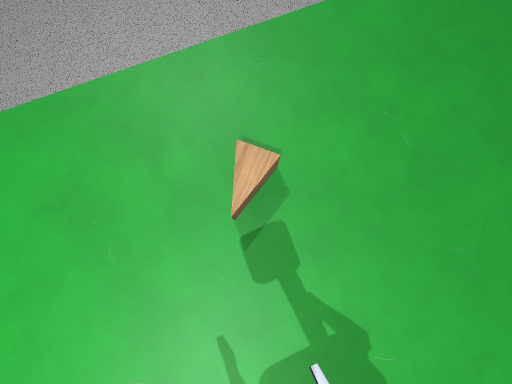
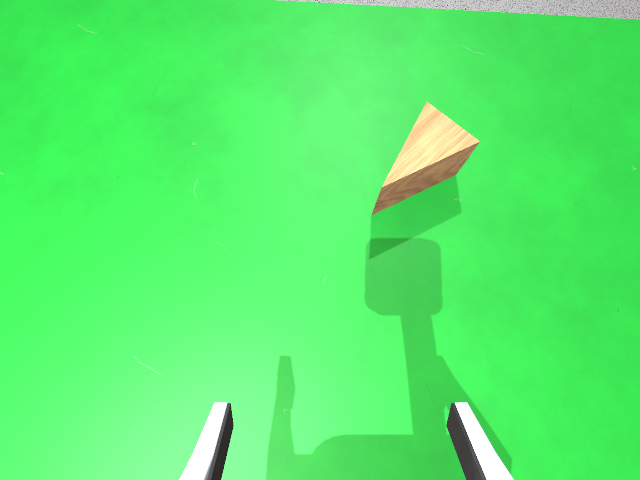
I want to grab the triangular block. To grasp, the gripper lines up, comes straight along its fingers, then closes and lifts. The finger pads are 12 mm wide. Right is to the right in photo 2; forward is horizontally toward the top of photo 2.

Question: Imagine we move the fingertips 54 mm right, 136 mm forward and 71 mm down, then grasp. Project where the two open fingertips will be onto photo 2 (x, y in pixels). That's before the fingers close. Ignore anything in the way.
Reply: [348, 185] and [466, 185]

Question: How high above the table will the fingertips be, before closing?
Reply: 27 mm

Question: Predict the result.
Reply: It's held firmly, and lifts cleanly.
